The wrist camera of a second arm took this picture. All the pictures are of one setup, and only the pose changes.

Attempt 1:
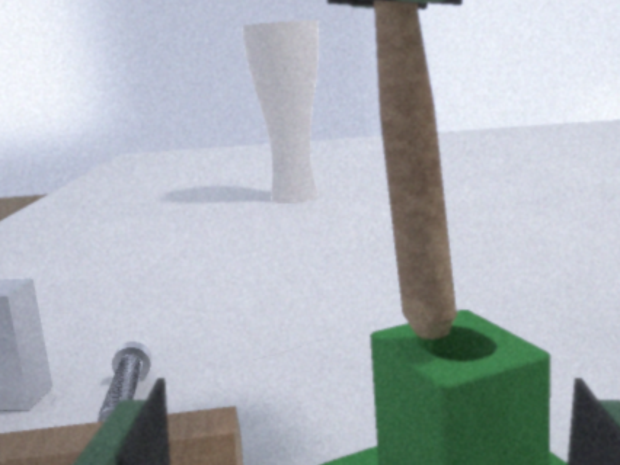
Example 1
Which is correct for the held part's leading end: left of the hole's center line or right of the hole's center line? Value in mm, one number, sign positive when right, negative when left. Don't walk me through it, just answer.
-4.8
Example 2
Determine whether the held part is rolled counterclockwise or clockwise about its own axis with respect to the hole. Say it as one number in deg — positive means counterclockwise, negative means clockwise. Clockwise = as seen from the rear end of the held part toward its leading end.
-8.1
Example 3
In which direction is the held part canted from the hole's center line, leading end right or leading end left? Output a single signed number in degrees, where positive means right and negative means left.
3.9
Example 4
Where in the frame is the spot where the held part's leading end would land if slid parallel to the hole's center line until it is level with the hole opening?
(431, 348)

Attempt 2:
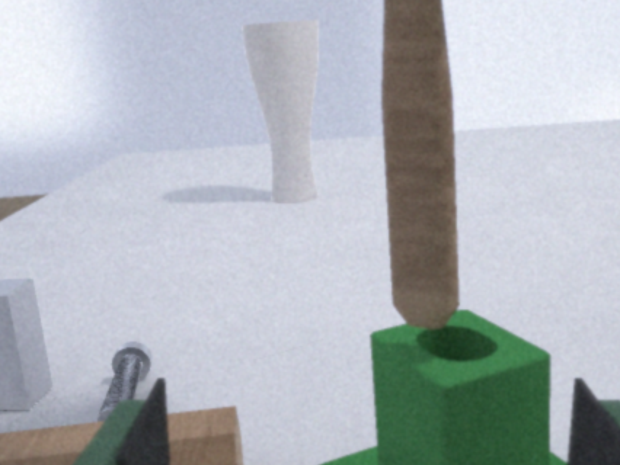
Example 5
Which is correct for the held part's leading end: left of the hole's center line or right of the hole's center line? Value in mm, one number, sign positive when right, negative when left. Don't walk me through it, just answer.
-5.7
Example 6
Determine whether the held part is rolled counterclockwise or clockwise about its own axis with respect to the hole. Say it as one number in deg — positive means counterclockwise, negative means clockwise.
37.9
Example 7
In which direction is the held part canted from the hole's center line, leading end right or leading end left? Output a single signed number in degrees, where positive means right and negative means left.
0.0
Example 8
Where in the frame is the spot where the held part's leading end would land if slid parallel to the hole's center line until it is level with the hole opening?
(427, 349)

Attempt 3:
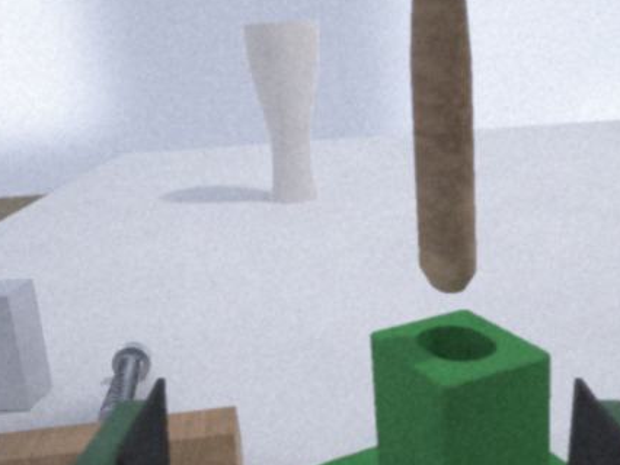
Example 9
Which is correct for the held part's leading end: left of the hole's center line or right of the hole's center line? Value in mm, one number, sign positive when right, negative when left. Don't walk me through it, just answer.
-1.1
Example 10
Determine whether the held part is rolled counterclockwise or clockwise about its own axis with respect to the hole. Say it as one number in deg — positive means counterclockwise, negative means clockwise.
-1.9
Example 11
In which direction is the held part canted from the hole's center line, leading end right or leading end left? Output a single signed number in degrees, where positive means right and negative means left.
0.0
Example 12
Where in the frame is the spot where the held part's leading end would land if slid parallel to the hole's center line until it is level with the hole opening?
(449, 342)

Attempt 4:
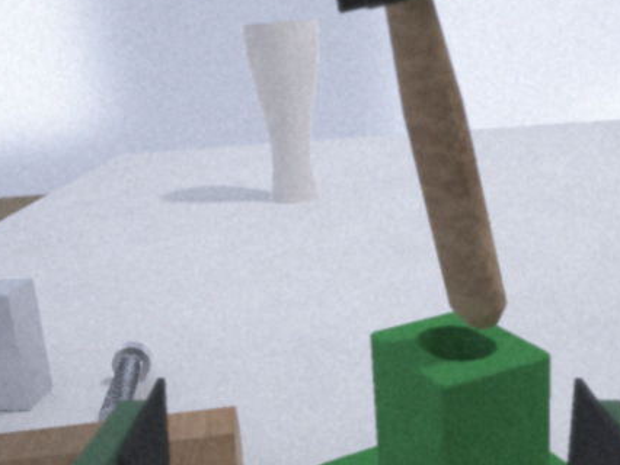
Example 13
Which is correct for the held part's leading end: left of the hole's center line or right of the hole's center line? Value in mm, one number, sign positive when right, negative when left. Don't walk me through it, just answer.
5.3
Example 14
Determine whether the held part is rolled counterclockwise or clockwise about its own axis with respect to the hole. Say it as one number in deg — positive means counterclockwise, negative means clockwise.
0.0
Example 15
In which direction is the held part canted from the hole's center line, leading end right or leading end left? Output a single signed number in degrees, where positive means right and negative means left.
10.4
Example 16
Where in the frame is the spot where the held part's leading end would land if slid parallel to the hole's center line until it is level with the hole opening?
(481, 341)

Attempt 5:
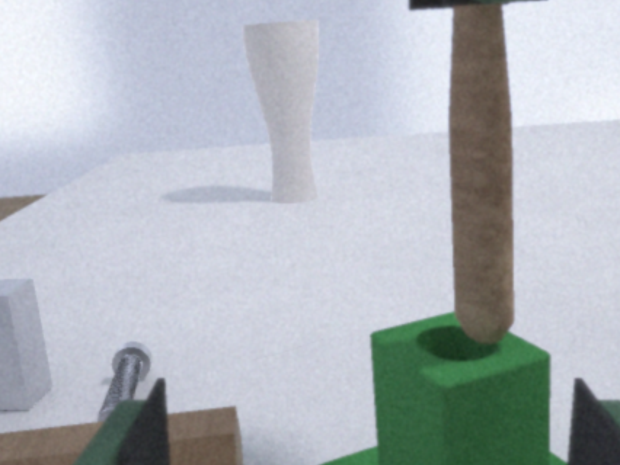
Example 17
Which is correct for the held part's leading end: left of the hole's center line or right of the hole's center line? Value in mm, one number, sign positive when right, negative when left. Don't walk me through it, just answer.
5.8
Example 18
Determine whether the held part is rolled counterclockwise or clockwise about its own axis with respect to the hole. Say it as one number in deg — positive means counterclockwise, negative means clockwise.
1.1
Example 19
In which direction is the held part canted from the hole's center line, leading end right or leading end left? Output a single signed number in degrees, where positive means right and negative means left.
0.0
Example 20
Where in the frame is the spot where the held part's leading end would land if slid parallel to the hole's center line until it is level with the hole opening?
(484, 342)

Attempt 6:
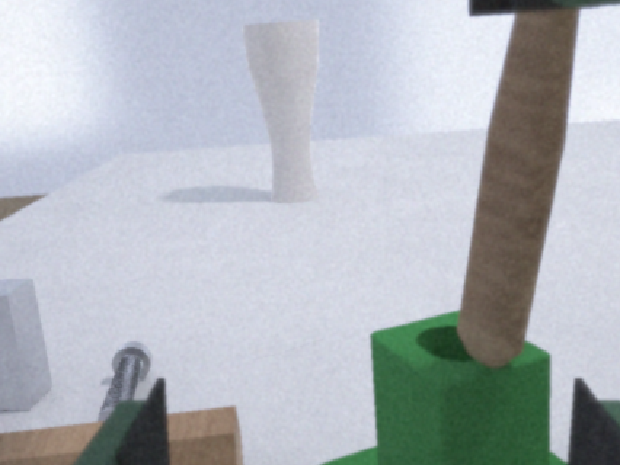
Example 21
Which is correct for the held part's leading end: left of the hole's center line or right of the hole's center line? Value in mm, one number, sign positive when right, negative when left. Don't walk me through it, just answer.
6.0
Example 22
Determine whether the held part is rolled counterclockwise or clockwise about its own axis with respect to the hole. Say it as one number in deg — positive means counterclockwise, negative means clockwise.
12.6
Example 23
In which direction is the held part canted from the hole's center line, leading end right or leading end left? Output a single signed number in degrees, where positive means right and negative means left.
-8.9
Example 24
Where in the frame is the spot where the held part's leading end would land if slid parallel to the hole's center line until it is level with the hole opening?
(486, 360)

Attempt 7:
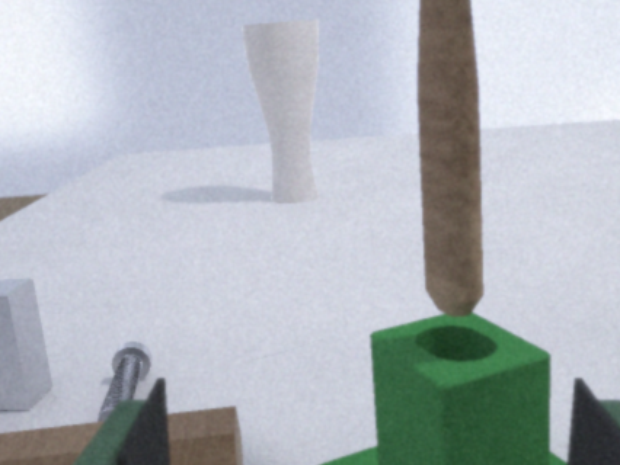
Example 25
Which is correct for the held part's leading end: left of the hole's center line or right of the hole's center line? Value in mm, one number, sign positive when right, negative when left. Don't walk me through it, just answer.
0.0
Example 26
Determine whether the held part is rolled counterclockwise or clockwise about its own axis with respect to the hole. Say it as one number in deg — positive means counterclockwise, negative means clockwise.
0.0
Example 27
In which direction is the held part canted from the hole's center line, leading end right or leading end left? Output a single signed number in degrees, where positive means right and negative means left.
0.0
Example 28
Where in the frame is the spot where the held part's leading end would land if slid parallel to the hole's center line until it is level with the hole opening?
(455, 342)

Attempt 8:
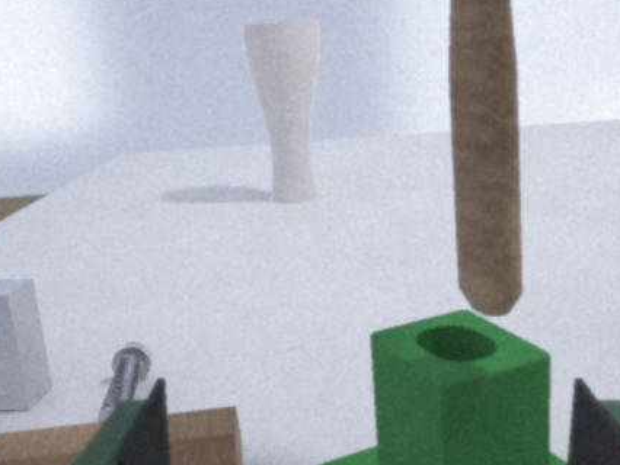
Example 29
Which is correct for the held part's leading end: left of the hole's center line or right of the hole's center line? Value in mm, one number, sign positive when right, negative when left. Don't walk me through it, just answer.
6.9
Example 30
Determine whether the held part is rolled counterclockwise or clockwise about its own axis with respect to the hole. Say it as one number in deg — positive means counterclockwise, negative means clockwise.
0.0
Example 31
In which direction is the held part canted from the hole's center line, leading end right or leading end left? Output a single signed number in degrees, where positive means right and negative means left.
0.9
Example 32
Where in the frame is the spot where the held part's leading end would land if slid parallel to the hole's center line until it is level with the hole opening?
(491, 362)
